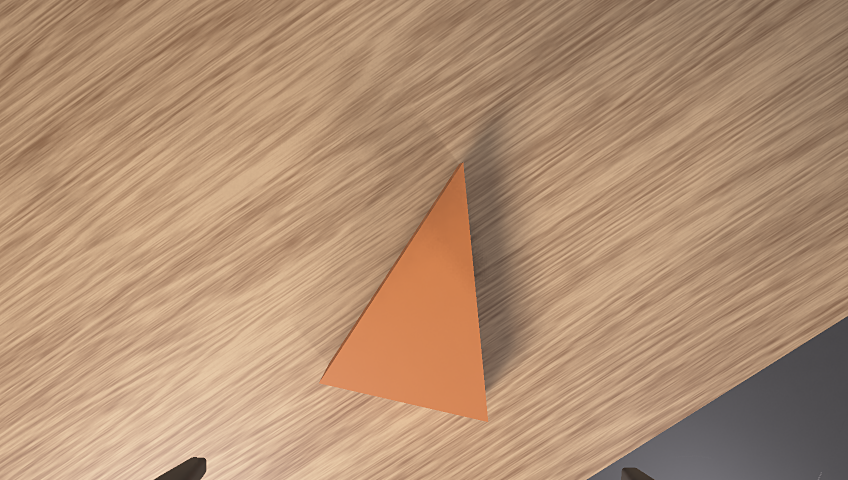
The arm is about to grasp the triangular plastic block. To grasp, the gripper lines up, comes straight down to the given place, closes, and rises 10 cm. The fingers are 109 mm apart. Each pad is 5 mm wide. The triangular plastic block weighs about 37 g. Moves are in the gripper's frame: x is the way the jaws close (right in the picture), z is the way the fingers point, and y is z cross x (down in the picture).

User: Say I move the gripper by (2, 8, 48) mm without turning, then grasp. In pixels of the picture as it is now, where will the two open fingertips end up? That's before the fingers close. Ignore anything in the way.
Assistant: (265, 416) and (575, 423)

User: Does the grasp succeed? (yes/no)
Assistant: no
